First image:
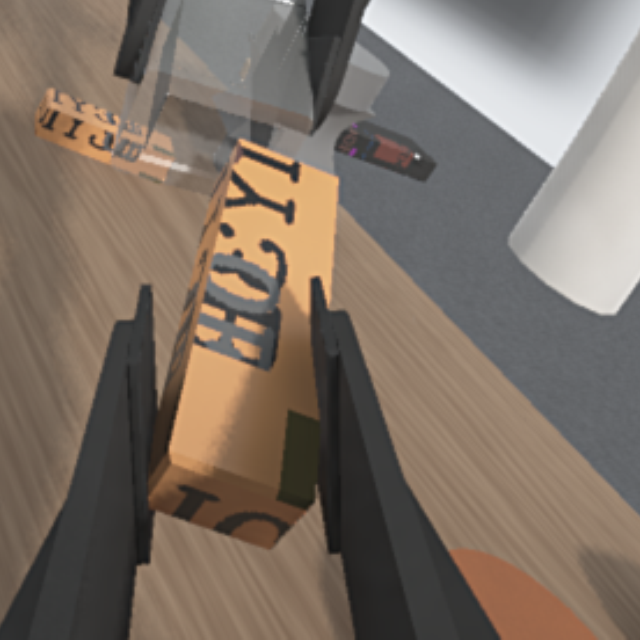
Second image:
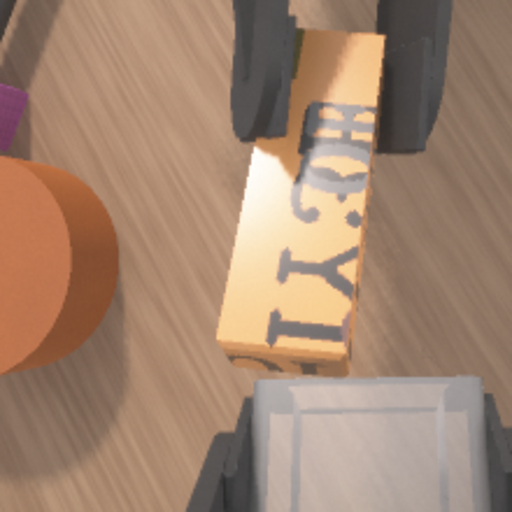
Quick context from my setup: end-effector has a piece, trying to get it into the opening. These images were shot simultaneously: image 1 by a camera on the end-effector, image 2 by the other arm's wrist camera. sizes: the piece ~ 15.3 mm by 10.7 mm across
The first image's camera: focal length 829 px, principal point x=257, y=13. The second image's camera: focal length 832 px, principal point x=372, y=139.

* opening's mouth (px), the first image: x=209, y=144
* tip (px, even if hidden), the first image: x=275, y=179
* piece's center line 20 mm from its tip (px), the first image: x=257, y=290
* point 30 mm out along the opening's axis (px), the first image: x=193, y=321
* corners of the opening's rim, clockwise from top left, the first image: x=167, y=98, x=278, y=131, x=248, y=186, x=142, y=156
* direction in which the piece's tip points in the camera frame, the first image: [0.13, -0.53, 0.84]
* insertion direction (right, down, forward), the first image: [0.02, -0.57, 0.82]
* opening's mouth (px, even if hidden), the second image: x=368, y=397
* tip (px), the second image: x=284, y=363
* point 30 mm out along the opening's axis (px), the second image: x=365, y=172
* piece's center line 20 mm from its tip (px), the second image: x=308, y=213
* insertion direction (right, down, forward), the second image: [0.01, 0.88, -0.48]
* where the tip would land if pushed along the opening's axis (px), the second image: x=283, y=397
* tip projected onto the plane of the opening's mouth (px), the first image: x=275, y=160

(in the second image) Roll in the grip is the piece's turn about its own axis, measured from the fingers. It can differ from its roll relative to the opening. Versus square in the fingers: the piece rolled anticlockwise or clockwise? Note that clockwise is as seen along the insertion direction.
clockwise

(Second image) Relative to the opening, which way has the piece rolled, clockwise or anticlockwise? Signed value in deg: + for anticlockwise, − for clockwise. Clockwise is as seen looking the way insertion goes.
-1

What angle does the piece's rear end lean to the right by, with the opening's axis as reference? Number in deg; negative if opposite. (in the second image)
7

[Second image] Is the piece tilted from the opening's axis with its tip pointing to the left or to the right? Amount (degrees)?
left, 7 degrees

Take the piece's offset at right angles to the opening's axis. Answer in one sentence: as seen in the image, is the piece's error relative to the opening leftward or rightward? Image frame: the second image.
Its error is leftward.

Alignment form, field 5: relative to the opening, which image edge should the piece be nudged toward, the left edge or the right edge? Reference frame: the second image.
Right edge

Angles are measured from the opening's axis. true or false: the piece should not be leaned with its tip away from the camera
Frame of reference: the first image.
true
